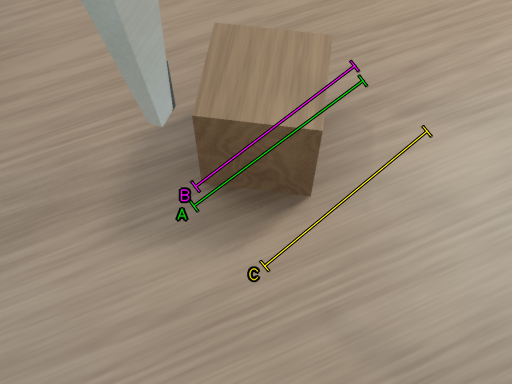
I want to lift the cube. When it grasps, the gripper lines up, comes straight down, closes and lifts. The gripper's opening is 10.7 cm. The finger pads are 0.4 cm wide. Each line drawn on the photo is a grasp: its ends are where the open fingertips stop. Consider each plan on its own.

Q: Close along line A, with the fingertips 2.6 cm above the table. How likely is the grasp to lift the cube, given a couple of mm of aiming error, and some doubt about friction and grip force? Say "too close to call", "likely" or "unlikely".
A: unlikely

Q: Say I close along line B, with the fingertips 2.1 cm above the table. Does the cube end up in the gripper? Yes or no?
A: No

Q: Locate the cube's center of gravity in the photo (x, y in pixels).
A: (264, 112)
